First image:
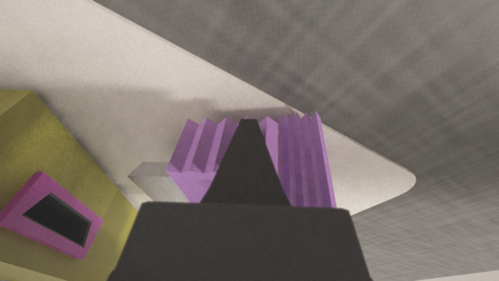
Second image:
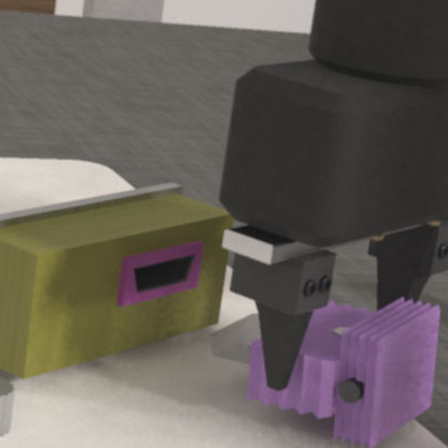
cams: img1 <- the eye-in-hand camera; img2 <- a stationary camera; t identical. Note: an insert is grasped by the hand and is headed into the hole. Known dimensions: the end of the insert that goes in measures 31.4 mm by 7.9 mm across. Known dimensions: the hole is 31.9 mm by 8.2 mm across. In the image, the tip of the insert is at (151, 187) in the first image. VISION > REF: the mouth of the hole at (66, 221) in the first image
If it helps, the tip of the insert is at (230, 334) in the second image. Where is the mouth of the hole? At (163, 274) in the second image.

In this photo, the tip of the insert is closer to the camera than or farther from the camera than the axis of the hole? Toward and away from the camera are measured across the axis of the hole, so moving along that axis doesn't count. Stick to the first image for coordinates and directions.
farther
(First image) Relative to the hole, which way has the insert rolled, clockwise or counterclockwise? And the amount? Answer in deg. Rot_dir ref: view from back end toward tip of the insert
counterclockwise, 2°
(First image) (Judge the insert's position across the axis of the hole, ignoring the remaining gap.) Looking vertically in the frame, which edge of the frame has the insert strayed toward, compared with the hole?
The top edge
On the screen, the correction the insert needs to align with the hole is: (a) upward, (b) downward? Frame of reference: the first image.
(b) downward
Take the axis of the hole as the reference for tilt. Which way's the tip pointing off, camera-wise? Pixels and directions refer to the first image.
Away from the camera.
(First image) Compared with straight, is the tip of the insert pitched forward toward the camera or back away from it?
The tip is pitched back away from the camera.
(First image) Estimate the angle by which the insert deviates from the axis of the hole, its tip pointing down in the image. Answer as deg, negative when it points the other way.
-1
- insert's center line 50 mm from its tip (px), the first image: (273, 191)
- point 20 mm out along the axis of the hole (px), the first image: (119, 222)
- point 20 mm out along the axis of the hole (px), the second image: (209, 291)
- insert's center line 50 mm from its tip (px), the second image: (364, 365)
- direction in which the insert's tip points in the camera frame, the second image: [-0.85, -0.20, 0.48]
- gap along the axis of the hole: 29 mm
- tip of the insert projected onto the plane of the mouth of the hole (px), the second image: (165, 309)
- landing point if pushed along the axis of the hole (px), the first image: (81, 184)
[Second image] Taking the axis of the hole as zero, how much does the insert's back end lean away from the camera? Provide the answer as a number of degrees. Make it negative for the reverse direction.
6
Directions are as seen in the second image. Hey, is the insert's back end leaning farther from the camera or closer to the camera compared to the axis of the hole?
farther
